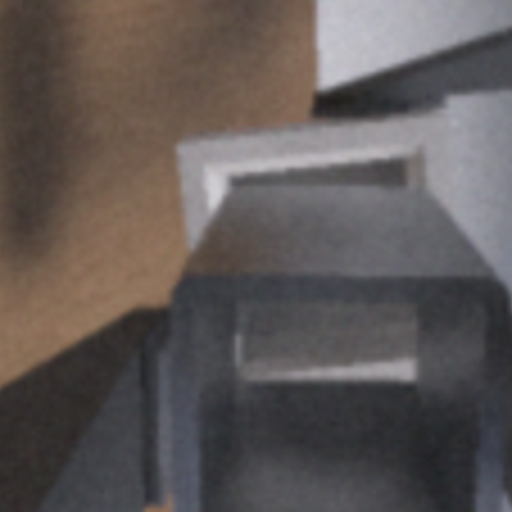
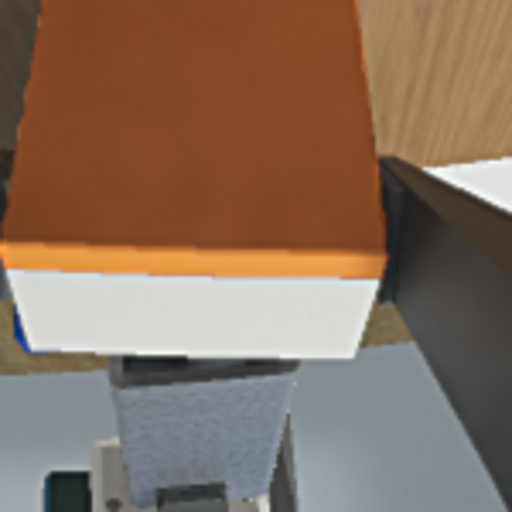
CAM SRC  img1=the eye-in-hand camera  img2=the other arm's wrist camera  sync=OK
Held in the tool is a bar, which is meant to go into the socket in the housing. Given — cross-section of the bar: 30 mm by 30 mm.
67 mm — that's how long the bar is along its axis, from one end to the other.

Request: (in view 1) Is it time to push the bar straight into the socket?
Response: No. Turn the bar 7 deg counterclockwise, as seen from its back end. Then slide it straight in.
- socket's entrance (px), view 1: (325, 262)
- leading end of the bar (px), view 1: (328, 292)
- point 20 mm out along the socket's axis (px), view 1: (327, 286)
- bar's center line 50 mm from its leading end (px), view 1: (335, 388)
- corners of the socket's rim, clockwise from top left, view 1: (218, 177), (412, 156), (430, 345), (241, 365)
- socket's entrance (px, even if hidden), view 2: (196, 221)
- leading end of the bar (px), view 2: (196, 298)
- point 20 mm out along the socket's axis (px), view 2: (195, 289)
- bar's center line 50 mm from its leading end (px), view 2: (194, 411)
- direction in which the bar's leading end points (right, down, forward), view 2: [-0.02, -0.67, -0.74]
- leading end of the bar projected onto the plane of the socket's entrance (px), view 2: (197, 221)
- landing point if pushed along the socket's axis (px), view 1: (326, 263)
